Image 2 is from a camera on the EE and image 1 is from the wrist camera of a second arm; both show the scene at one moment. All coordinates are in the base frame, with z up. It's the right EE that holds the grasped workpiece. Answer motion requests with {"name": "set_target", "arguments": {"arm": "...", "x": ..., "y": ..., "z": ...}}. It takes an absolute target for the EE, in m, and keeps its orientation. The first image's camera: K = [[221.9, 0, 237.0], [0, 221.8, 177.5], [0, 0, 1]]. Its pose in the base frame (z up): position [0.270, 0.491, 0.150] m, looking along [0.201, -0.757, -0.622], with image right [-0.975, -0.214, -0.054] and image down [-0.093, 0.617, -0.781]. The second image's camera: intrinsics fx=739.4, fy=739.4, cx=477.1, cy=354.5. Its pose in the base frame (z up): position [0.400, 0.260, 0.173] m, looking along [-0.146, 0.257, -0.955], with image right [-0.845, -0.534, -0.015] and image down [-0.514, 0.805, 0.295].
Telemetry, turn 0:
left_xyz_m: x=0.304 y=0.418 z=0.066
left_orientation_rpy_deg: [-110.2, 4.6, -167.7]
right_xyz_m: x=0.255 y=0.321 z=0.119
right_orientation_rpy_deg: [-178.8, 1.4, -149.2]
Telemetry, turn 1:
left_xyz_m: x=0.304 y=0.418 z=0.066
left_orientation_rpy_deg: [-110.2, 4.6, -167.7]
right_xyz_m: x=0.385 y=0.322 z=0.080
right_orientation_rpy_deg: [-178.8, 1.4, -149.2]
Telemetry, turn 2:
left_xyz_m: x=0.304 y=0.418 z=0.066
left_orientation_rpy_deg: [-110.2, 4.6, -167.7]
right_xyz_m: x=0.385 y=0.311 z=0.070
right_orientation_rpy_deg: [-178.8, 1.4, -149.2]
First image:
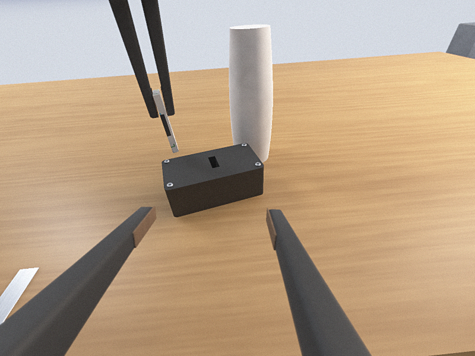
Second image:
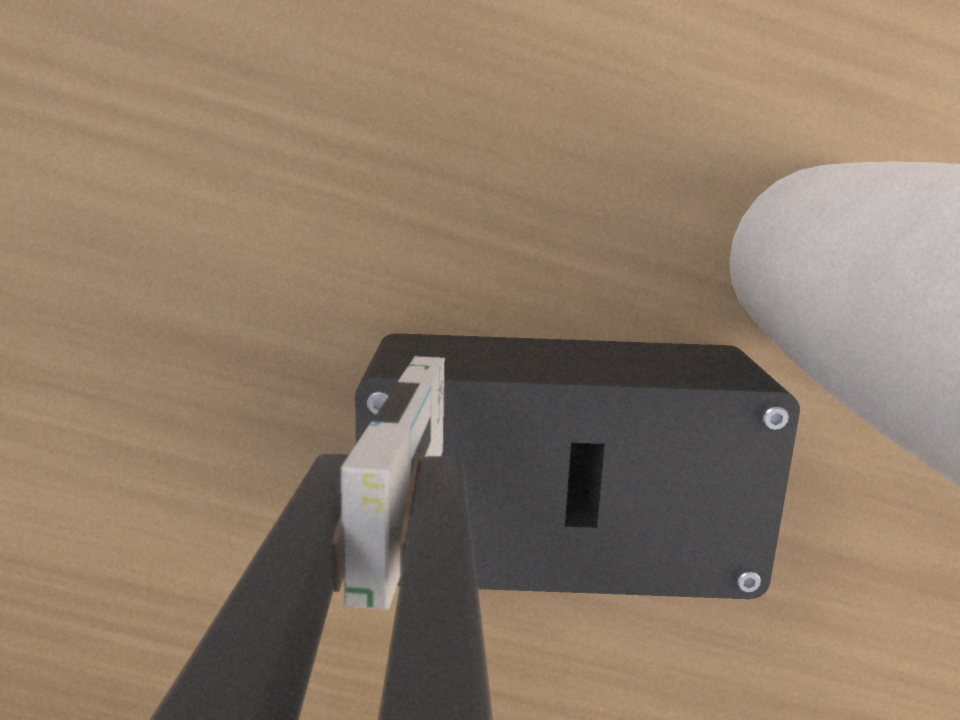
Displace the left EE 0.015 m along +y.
{"name": "set_target", "arguments": {"arm": "left", "x": 0.304, "y": 0.433, "z": 0.066}}

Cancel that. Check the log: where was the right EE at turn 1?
x=0.385 y=0.322 z=0.080

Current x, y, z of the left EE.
x=0.304 y=0.418 z=0.066
